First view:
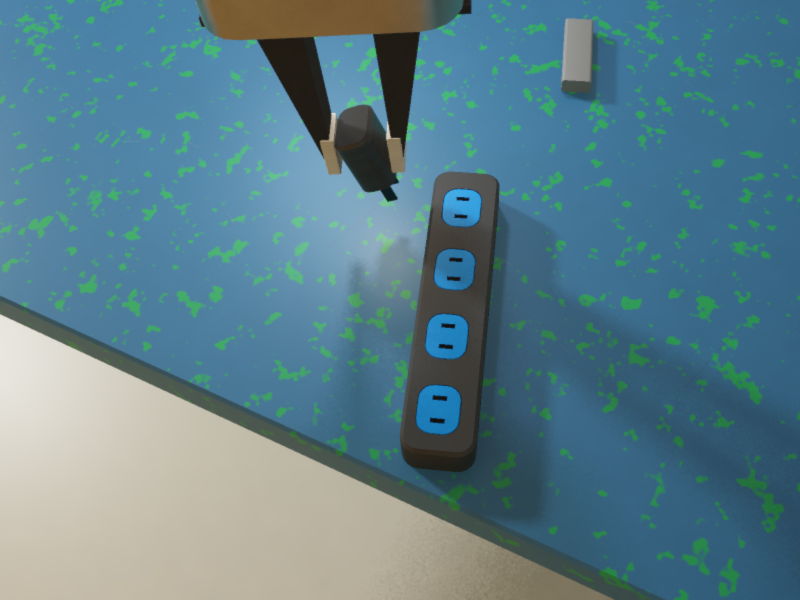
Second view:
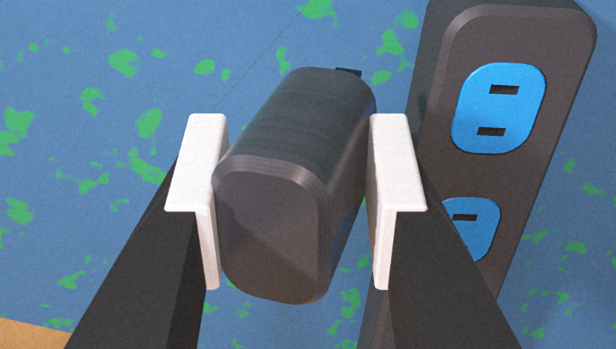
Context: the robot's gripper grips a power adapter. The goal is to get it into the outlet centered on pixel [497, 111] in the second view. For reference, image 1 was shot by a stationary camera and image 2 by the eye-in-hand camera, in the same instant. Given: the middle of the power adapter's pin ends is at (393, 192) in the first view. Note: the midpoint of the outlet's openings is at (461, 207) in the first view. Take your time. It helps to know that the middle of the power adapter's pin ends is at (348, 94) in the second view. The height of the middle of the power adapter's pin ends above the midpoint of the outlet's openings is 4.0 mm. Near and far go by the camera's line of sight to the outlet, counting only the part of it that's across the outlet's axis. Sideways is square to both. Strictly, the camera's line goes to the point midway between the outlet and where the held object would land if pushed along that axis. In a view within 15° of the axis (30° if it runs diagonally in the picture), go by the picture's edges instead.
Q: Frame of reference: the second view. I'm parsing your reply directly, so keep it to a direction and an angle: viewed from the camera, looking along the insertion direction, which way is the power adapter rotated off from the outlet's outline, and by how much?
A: counterclockwise 4.8°

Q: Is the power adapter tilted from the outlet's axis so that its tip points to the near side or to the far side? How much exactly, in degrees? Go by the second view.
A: 10.9° to the far side

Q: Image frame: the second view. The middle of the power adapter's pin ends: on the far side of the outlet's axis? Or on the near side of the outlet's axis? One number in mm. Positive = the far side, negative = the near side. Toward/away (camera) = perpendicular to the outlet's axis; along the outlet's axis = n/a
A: -23.7

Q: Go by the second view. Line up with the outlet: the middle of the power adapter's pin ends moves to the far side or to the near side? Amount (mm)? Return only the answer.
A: 23.7 mm to the far side

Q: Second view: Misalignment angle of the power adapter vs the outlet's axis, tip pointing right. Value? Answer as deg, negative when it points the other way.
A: 16.8

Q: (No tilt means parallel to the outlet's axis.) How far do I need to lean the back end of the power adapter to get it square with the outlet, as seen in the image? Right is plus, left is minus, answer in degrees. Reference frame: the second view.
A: 16.8°
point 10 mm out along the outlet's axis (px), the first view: (461, 196)
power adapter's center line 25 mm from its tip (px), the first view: (376, 164)
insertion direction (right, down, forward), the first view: [0.05, 0.53, 0.85]
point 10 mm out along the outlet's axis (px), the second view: (509, 132)
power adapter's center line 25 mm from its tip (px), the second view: (319, 146)
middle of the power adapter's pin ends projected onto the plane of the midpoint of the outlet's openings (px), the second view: (346, 86)
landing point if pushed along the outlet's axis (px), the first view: (393, 196)
